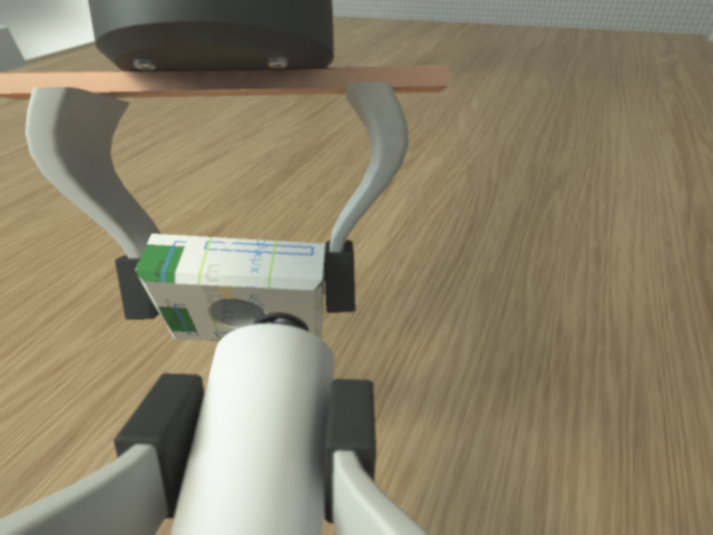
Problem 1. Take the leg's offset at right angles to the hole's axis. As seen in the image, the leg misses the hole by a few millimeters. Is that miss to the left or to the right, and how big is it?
To the right, 12.8 mm
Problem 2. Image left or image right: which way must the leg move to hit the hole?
Image left
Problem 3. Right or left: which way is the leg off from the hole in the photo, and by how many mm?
Right, 12.8 mm
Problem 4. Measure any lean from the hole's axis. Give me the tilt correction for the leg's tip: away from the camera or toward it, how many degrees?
Toward the camera, 7.5°
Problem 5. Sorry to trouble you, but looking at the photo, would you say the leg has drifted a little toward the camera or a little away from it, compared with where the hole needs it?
toward
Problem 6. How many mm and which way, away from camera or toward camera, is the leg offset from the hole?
13.8 mm toward the camera.
